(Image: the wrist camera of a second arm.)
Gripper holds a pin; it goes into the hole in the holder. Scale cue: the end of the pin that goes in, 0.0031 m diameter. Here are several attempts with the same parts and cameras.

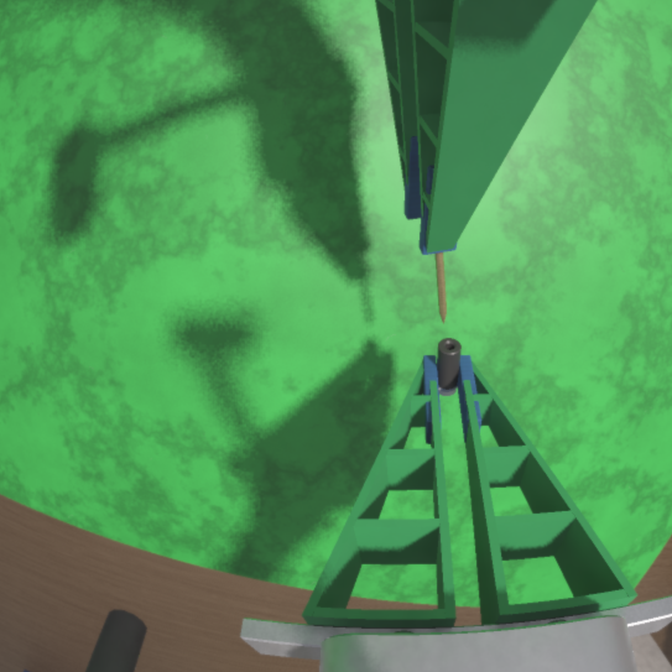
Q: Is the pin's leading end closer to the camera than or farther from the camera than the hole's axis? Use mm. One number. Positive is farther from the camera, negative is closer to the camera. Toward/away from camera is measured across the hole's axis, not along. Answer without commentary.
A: 9.1
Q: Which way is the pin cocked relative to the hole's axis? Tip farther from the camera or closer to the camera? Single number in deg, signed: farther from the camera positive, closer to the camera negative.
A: -20
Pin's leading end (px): (443, 323)
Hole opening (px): (449, 345)
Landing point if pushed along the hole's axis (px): (443, 328)
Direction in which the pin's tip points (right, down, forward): [0.08, 0.89, 0.44]

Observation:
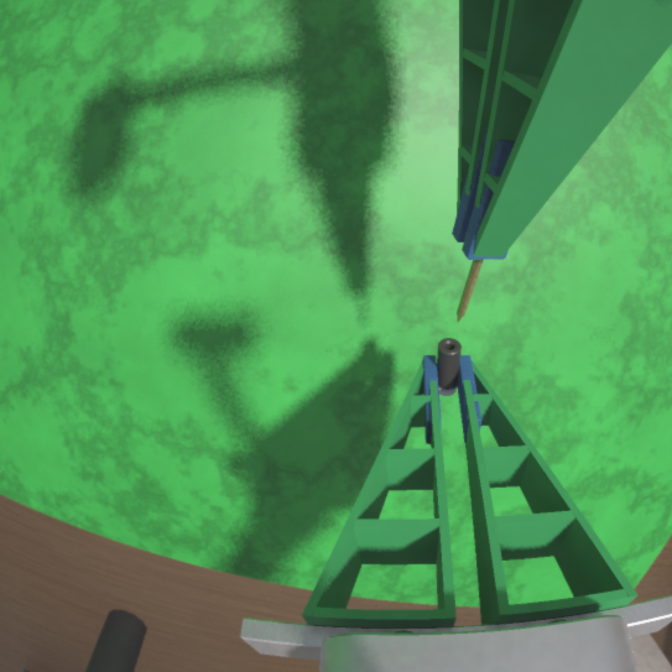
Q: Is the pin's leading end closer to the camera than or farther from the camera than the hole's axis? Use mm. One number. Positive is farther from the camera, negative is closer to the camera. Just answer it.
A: -3.3
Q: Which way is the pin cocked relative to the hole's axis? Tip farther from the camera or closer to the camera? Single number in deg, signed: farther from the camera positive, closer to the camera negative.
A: 1
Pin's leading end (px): (457, 321)
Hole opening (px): (449, 345)
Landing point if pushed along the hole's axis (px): (455, 352)
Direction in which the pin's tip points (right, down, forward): [-0.16, 0.65, 0.74]
